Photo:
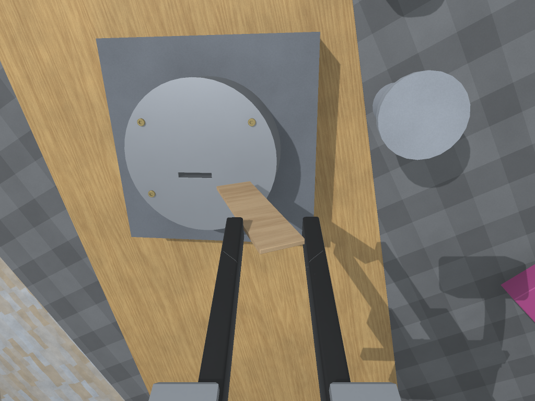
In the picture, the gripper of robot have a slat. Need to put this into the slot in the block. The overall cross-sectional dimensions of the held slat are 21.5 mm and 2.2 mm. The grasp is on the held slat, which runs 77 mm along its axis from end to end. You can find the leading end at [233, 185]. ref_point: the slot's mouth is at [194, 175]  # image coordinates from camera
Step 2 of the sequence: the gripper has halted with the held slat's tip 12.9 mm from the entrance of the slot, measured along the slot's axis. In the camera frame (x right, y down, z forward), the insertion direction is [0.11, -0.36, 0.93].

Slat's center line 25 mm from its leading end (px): [245, 200]
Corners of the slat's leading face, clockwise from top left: [216, 186], [249, 181], [249, 184], [216, 189]
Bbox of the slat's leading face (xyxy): [216, 181, 249, 189]
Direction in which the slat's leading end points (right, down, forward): [-0.36, -0.38, 0.85]
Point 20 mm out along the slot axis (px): [184, 184]
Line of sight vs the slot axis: 25 deg
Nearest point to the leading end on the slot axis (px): [188, 181]
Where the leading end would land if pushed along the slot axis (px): [237, 179]
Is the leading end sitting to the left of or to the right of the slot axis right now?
Right
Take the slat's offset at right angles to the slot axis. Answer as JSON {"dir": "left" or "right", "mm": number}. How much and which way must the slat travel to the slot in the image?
{"dir": "left", "mm": 29}
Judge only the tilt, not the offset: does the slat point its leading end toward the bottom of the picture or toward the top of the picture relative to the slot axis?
Up
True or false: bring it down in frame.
False
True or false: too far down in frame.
True
